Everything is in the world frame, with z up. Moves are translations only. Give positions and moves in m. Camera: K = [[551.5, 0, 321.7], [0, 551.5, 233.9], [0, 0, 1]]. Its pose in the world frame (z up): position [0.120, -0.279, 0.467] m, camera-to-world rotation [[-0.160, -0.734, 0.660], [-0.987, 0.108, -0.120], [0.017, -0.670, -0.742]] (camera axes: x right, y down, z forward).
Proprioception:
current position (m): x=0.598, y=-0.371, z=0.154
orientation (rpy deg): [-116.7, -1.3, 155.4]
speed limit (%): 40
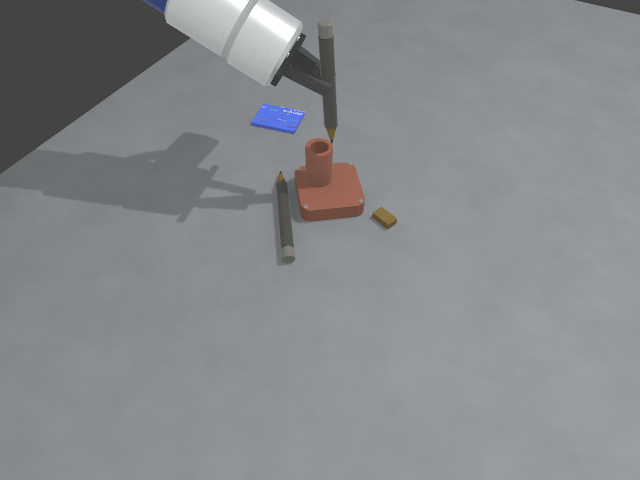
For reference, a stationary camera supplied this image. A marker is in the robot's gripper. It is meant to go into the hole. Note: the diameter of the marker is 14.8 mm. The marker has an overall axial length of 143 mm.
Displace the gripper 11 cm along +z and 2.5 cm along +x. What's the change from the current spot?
x=0.025, y=0.000, z=0.110
